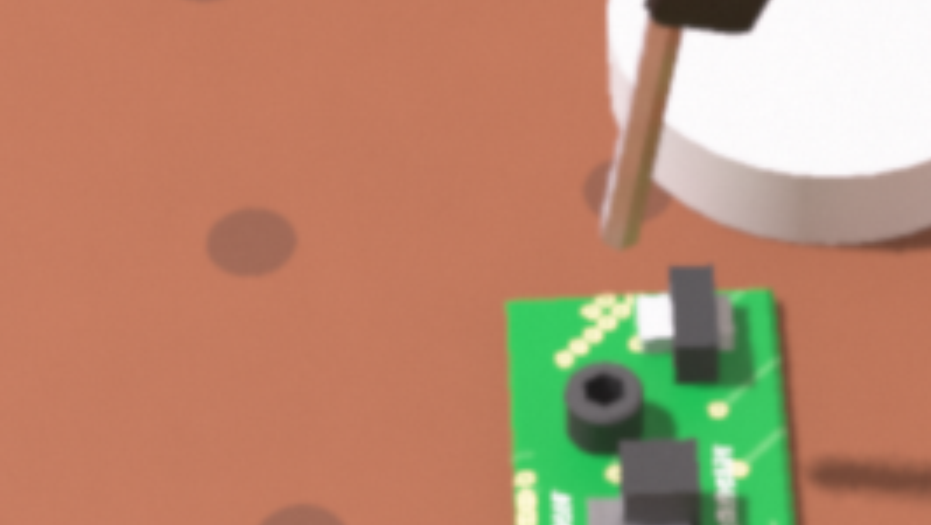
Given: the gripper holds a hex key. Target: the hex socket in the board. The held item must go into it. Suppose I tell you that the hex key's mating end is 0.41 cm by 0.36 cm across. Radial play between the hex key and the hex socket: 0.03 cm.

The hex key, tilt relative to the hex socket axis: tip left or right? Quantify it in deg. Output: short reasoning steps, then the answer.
Tip at (618, 236)
20 mm back along its center line: (648, 97)
If it were straight, that would be at (616, 97)
The difference has a component of 32.7 px right
At about 10.65 px/mm, that's 32.7 / 10.65 = 3.1 mm
Its rear end leans asin(3.1 / 20) = 9° that way, so its tip points left
Final answer: left, 9 degrees
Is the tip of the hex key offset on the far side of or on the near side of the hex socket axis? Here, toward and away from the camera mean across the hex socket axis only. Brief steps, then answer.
Tip at (618, 236), hex socket at (603, 389)
Gap along the axis ≈ 24.8 mm
Pushed straight in, it lands at (621, 397)
Its miss has a component of 8.1 px to the near side
Scale that way ≈ 7.72 px/mm
Offset = 8.1 / 7.72 = 1.0 mm
Final answer: near side
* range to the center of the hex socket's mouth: 50.8 cm
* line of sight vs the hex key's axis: 42 degrees
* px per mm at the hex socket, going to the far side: 7.7
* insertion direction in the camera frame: [0.02, 0.63, 0.77]
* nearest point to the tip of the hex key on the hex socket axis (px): (600, 228)
